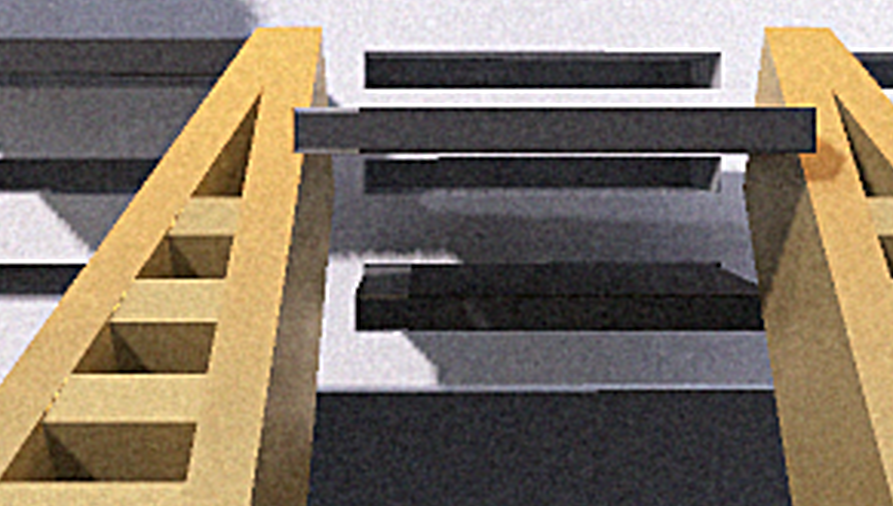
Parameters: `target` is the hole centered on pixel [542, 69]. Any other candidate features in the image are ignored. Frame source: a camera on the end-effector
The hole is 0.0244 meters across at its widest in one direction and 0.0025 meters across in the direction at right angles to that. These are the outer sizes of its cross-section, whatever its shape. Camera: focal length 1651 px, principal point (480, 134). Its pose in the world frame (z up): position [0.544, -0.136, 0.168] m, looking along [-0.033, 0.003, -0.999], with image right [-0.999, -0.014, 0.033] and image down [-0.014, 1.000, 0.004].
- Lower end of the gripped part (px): (532, 139)
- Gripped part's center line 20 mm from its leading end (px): (544, 134)
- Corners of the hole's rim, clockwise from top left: (363, 50), (721, 51), (721, 88), (363, 88)
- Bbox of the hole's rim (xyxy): [363, 50, 721, 88]
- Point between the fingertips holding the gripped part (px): (540, 110)
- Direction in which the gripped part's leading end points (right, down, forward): [0.00, 0.02, 1.00]
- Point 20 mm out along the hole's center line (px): (568, 57)
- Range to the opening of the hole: 11.3 cm
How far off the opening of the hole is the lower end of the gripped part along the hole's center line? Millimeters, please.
Unclear when looking along the axis: about 1 to 13 mm. A look from the side would help.
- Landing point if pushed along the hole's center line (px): (528, 138)
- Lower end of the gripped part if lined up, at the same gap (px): (548, 67)
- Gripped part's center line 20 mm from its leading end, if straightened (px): (557, 141)
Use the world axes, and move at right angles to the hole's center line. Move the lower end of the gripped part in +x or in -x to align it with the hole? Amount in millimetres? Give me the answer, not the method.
-x, 0.9 mm
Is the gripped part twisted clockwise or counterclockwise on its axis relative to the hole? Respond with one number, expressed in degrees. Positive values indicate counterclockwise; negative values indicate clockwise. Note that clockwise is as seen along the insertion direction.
0
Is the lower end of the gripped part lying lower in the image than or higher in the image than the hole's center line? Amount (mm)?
Lower, 4.7 mm
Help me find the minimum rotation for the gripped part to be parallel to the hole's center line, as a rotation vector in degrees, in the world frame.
[-1, -2, 0]
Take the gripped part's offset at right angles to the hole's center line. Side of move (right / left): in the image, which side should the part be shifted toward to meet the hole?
Right
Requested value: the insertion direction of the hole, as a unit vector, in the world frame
[0.00, 0.00, -1.00]
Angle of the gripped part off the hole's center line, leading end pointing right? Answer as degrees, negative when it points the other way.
2
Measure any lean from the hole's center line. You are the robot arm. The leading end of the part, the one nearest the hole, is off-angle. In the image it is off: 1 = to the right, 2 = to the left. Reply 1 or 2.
1
